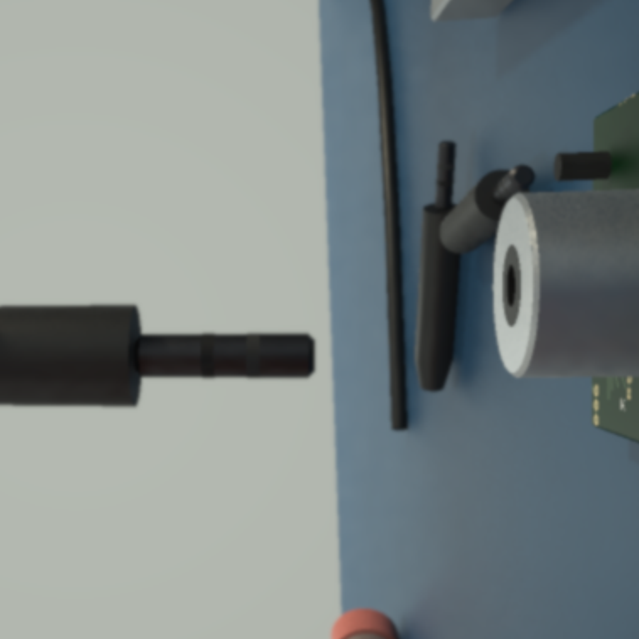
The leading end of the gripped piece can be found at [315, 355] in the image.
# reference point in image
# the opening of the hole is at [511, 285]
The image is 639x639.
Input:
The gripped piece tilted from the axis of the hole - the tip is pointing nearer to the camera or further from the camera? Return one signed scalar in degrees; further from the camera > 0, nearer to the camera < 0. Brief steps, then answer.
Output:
Tip at [315, 355]
20 mm back along its center line: [62, 355]
If it were straight, that would be at [61, 357]
The difference has a component of 0.5 px further from the camera
At about 2.45 px/mm, that's 0.5 / 2.45 = 0.2 mm
Its tail end leans asin(0.2 / 20) = 1° that way, so its tip points nearer to the camera
So: -1
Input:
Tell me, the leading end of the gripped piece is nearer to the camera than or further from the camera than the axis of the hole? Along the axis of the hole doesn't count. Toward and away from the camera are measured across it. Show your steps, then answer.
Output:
Tip at [315, 355], hole at [511, 285]
Gap along the axis ≈ 17.2 mm
Pushed straight in, it lands at [551, 353]
Its miss has a component of 39.8 px nearer to the camera
Scale that way ≈ 3.0 px/mm
Offset = 39.8 / 3.0 = 13.3 mm
So: nearer
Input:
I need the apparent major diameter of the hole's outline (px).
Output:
43 px
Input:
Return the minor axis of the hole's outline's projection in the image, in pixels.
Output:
10 px
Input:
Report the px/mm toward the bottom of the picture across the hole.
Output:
11.6
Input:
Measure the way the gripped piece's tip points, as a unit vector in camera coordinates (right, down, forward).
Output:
[0.98, 0.00, -0.19]
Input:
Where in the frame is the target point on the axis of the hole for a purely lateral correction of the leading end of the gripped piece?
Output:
[308, 289]
